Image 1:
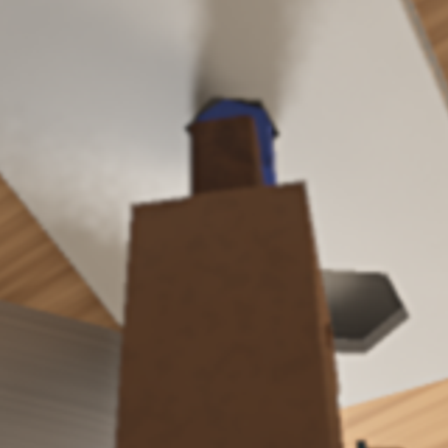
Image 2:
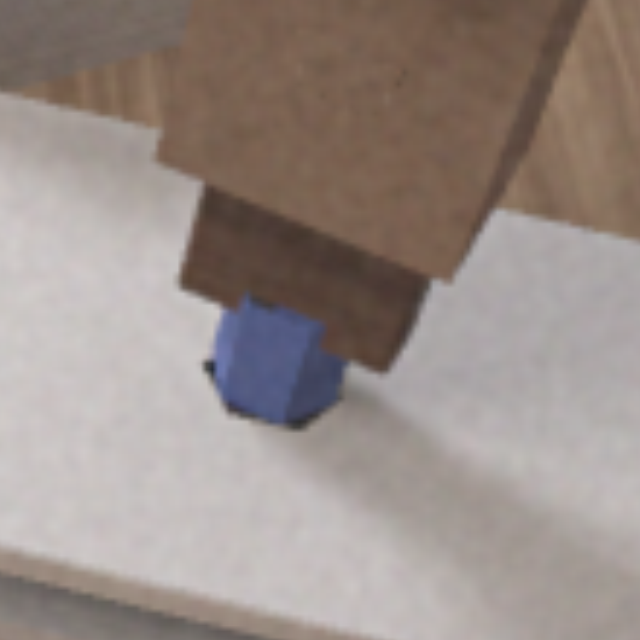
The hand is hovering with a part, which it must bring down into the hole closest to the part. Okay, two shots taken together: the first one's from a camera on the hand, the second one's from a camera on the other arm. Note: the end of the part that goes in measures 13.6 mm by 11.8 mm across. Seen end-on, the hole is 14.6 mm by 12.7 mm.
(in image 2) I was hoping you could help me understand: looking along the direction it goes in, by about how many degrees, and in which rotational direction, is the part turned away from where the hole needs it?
14.8° clockwise
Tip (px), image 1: (232, 132)
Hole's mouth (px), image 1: (232, 131)
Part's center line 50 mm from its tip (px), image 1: (240, 400)
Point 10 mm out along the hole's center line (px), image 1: (233, 175)
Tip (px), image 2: (271, 379)
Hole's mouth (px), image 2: (272, 380)
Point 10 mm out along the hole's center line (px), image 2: (295, 307)
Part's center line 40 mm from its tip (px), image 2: (376, 54)
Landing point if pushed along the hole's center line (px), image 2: (271, 380)
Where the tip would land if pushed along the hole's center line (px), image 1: (232, 131)
